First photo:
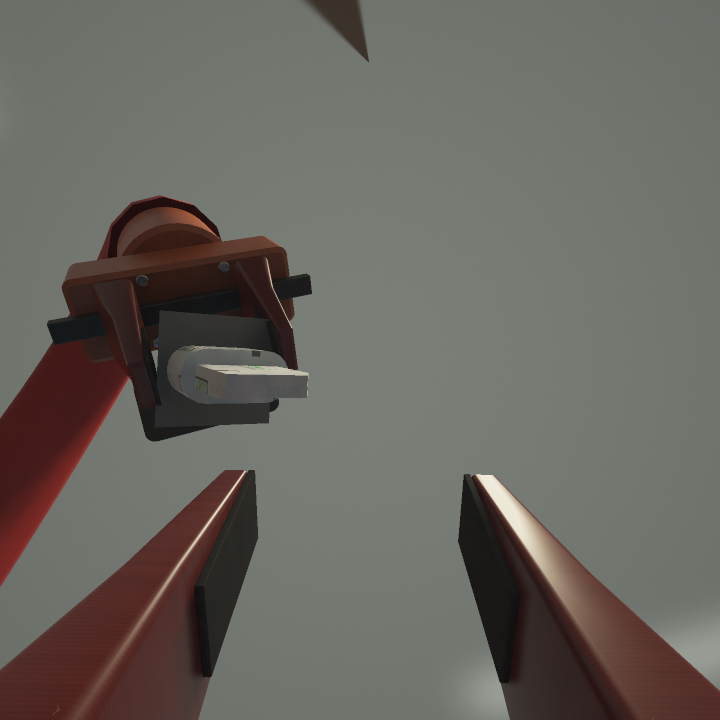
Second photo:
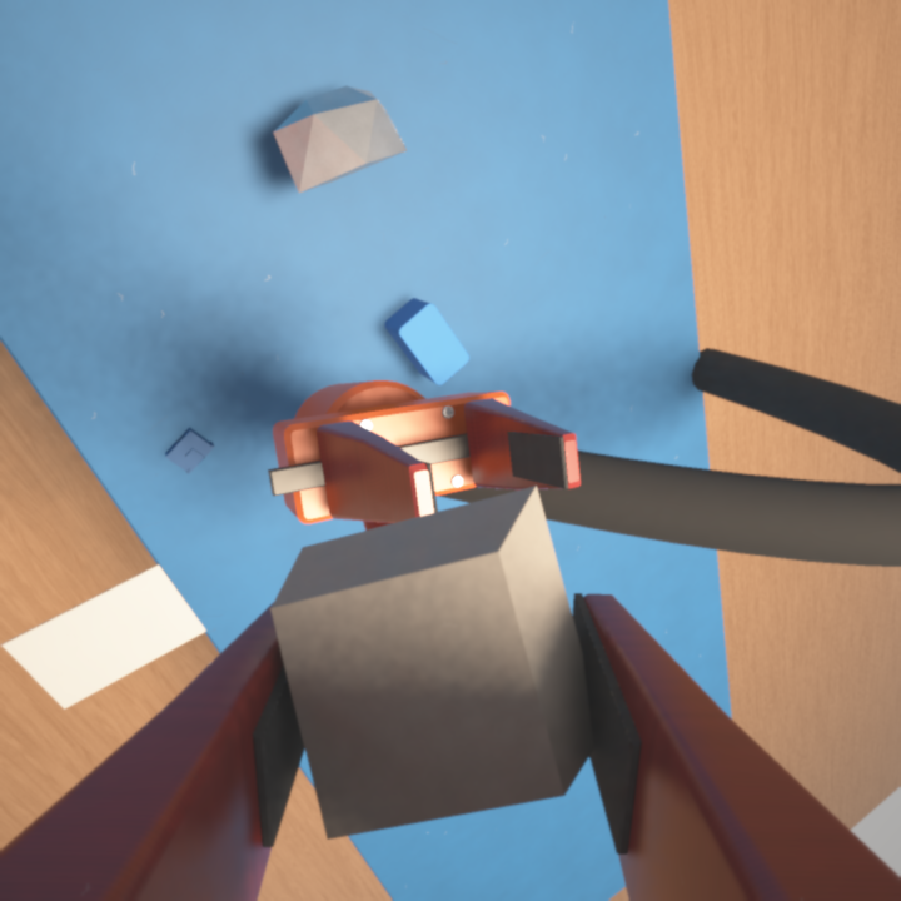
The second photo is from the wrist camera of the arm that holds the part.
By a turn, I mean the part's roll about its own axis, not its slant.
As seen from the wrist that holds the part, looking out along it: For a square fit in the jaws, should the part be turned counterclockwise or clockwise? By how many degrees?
clockwise, 16°
